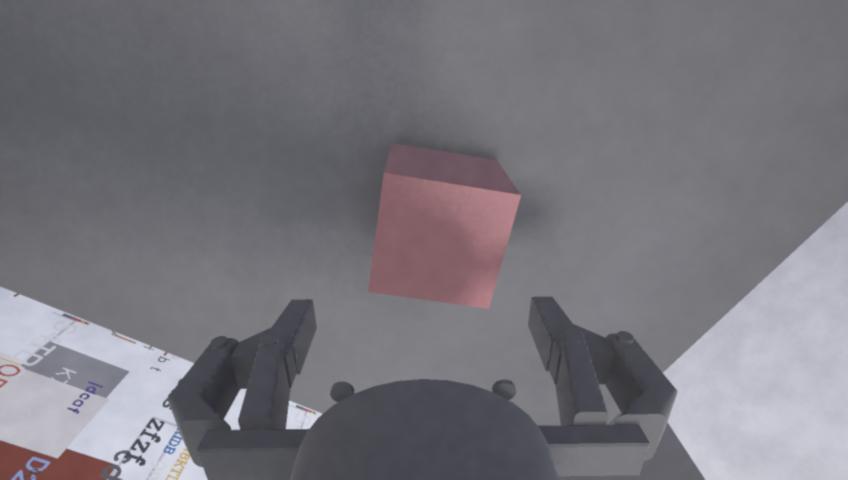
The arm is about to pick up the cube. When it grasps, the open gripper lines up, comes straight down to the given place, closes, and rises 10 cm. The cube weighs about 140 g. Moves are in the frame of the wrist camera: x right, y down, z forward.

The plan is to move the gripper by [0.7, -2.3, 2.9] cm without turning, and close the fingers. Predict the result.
It's held firmly, and lifts cleanly.

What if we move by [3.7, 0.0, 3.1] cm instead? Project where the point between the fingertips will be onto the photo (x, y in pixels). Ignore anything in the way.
[507, 300]

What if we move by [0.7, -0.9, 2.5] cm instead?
[439, 279]

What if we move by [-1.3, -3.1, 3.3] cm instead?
[393, 228]
